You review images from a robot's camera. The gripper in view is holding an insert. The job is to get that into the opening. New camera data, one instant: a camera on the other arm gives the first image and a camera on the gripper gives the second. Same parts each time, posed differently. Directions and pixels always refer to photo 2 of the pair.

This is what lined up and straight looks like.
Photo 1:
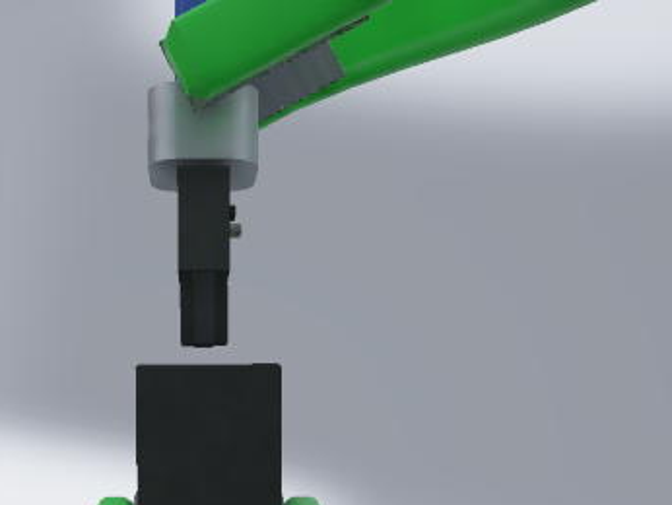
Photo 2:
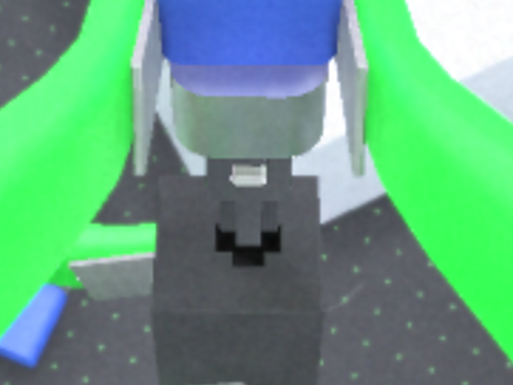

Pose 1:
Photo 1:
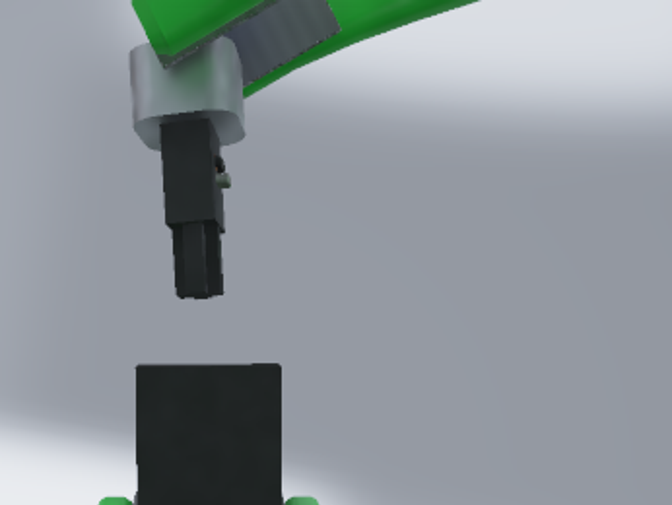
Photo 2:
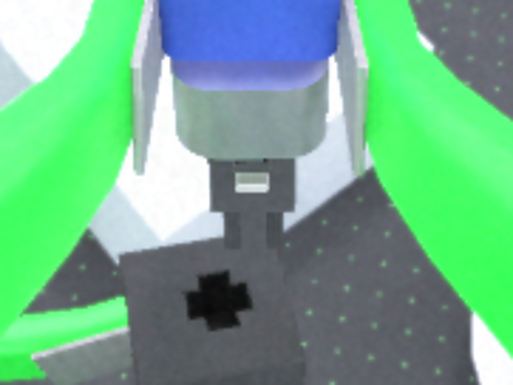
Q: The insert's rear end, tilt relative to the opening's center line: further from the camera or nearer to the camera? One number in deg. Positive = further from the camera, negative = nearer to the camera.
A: 3

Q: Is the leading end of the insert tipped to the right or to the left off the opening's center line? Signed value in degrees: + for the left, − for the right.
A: -1

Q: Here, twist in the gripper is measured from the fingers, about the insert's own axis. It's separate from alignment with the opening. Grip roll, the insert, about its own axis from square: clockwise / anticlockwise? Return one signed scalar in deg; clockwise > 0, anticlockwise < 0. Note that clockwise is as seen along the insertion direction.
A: 0

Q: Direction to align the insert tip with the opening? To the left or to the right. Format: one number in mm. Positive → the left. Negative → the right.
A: 4.4

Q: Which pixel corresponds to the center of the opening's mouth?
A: (218, 299)

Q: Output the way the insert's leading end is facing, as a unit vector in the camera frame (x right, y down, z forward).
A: [0.02, 0.72, 0.69]

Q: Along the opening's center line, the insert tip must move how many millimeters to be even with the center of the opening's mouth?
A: 11.4 mm

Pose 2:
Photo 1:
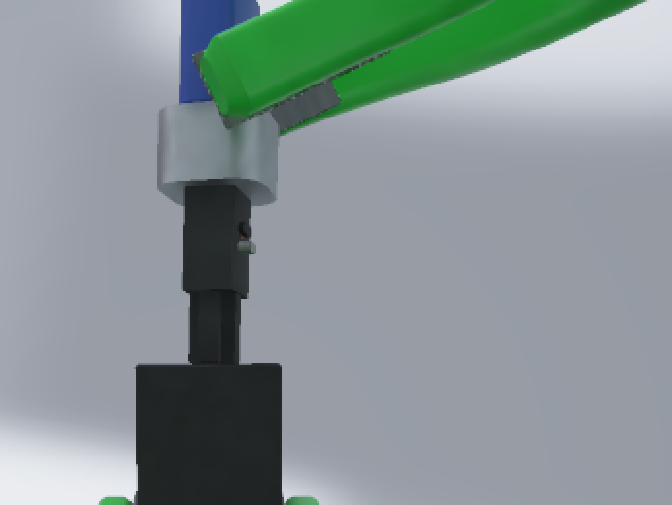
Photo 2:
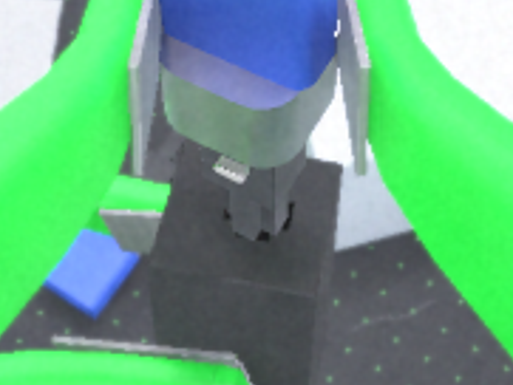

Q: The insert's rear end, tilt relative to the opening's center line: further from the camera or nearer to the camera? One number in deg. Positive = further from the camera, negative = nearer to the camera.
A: -1

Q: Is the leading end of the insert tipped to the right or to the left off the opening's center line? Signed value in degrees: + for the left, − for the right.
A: -2

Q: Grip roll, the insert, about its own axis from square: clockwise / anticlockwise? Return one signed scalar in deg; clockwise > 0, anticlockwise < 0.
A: 30

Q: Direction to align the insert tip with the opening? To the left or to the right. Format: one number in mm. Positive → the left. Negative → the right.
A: -0.2

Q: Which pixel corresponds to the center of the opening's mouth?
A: (259, 210)

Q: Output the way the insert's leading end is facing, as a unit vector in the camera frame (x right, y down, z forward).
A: [0.04, 0.65, 0.76]

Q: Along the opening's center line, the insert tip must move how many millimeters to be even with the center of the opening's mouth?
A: 1.0 mm
